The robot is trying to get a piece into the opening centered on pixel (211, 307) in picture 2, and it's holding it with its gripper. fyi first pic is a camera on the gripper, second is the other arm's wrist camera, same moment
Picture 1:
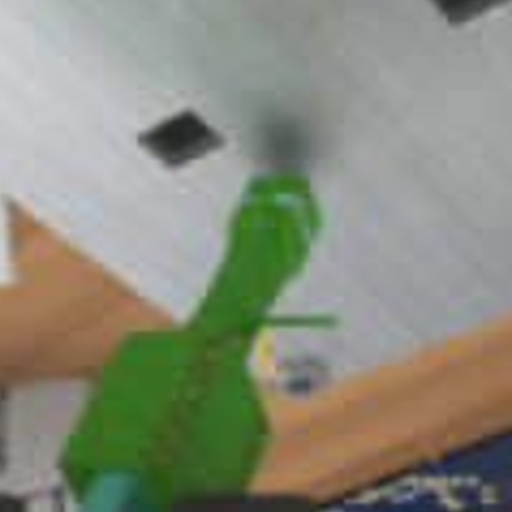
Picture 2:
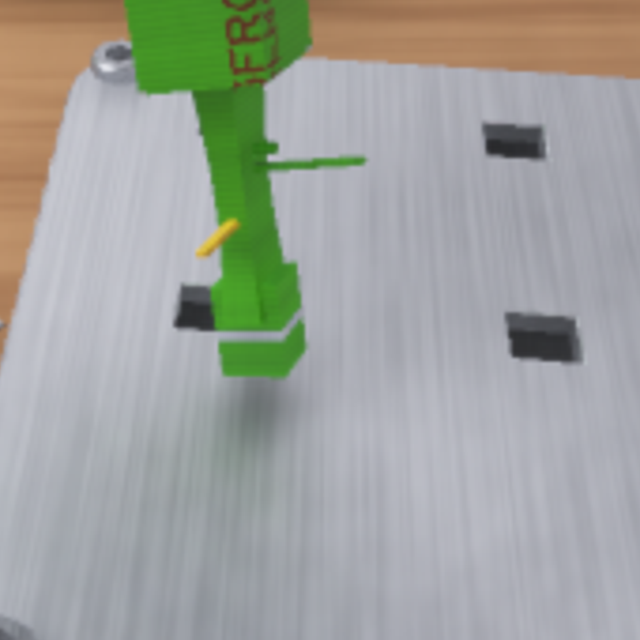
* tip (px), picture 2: (265, 364)

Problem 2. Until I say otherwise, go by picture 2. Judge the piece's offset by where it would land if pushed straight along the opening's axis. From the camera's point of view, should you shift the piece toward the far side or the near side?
The far side
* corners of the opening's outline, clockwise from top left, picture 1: (135, 138), (189, 110), (227, 144), (174, 171)
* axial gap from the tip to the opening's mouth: 3.1 mm

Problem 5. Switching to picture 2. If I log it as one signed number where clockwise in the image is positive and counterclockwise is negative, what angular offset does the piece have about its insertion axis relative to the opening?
15°
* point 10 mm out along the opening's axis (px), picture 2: (219, 225)
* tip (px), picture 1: (288, 197)
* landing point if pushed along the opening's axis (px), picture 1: (285, 173)

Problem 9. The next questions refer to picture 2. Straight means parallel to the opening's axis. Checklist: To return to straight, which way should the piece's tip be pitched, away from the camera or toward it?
The tip should be pitched 20° away from the camera.

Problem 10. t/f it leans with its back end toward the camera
false

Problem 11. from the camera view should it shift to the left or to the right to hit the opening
to the left

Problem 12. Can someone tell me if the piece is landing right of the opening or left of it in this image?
It's landing right of it.
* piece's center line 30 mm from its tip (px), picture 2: (221, 26)
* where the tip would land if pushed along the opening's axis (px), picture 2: (261, 388)
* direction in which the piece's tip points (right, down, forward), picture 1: [0.38, -0.69, 0.62]
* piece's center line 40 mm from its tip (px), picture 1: (146, 495)
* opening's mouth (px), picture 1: (181, 141)

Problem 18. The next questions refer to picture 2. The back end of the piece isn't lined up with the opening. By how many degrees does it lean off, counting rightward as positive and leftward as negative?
-13°
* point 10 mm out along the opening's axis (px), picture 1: (186, 221)

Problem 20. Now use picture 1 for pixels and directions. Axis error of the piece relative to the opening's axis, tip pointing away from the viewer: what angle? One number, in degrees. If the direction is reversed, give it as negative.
11
